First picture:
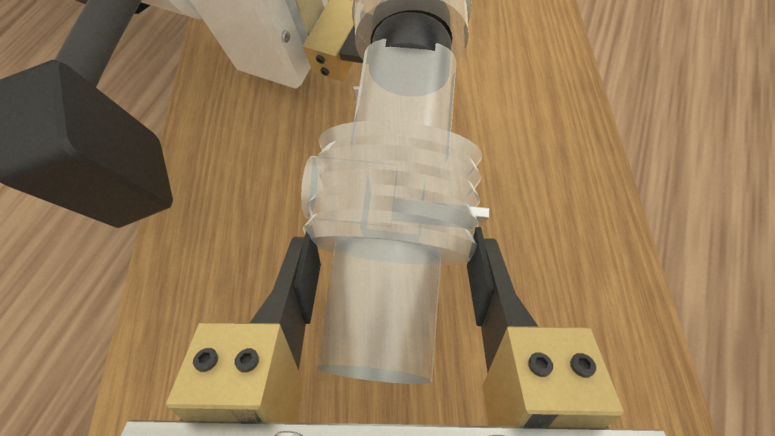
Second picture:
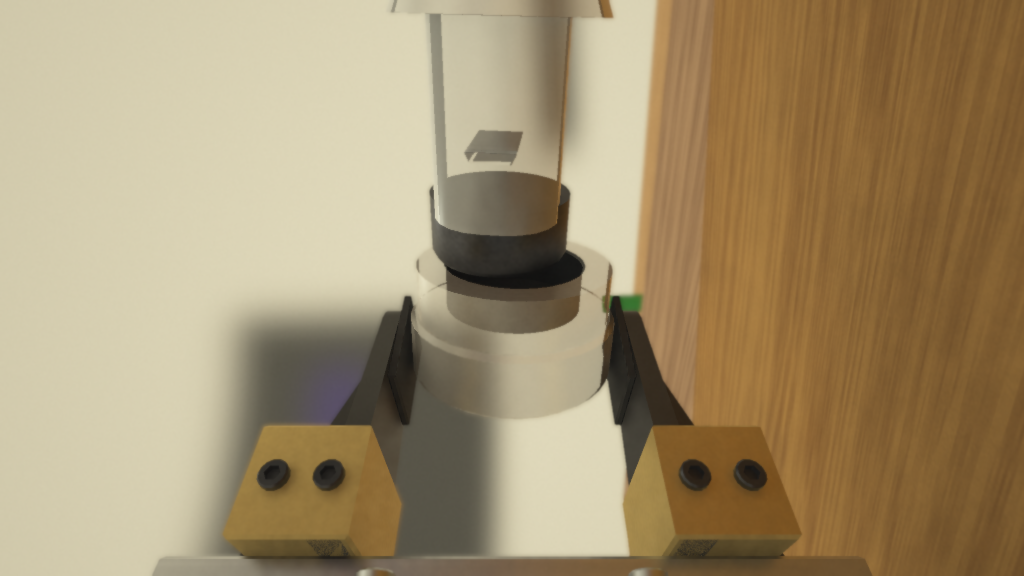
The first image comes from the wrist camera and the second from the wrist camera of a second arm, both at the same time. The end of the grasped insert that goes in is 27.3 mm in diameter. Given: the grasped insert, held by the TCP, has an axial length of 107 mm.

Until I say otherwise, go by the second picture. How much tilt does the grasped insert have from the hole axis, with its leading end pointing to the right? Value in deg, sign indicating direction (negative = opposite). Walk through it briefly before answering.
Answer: Leading end at x=499, y=248
30 mm back along its center line: x=501, y=93
If it were straight, that would be at x=502, y=92
The difference has a component of 1.3 px to the left
At about 5.58 px/mm, that's 1.3 / 5.58 = 0.2 mm
Its back end leans asin(0.2 / 30) = 0° that way
So: 0
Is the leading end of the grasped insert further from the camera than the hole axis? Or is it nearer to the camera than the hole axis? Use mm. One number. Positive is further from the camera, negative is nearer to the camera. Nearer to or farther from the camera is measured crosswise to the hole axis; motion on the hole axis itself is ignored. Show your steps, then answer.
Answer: The second picture: leading end at x=499, y=248, hole at x=514, y=261
The first picture: leading end at x=412, y=42, hole at x=411, y=43
Let g be the gap along the axis, d the offset away from the second picture's camera, and s the offset to the right in the second picture
s ≈ -3.2 mm
In the second picture it looks 2.5 mm out along the axis: 0.94 g + 0.34 d + 0.01 s = 2.5
In the first picture it looks 0.3 mm across the axis (right is positive): 1.0 d + 0.02 s = 0.3
Solving: g = 2.6 mm, d = 0.4 mm
So: 0.4
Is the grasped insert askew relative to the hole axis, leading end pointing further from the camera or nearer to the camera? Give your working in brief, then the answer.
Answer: If it were straight, the grasped insert would be seen about 72° from end-on
It's seen about 66° from end-on
Its back end leans 72 - 66 = 6° nearer to the camera, so its leading end points further from the camera
So: further
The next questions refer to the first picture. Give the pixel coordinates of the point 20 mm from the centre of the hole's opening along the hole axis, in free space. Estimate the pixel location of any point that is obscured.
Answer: x=411, y=91
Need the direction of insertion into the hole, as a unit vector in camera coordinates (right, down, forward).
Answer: [0.01, -0.96, 0.29]
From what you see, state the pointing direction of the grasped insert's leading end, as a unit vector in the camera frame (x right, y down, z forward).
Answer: [0.11, -0.95, 0.28]
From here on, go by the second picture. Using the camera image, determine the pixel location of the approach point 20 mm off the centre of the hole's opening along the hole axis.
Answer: x=517, y=162
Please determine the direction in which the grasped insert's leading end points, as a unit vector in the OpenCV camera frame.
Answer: [-0.02, 0.88, 0.48]
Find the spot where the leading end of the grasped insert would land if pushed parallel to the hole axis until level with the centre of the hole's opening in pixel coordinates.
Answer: x=499, y=260
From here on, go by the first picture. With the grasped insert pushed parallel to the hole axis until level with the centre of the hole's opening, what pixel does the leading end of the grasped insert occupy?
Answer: x=412, y=36
